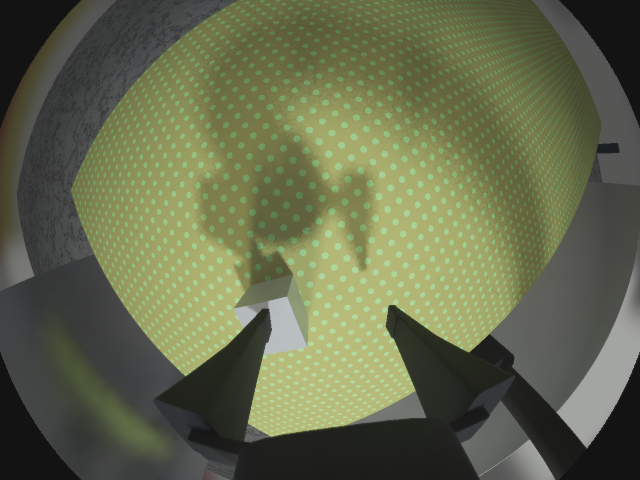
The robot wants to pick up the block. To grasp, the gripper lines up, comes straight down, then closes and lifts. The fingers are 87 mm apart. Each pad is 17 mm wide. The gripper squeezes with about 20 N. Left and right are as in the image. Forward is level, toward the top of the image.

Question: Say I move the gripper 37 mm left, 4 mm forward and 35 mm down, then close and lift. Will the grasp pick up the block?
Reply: Yes.

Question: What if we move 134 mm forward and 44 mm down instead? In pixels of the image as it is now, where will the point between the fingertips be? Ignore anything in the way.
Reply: (327, 143)

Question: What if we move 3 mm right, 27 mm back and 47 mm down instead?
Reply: (329, 318)

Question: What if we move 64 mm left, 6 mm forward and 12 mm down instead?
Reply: (248, 303)

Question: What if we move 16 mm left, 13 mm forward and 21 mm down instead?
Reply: (307, 292)
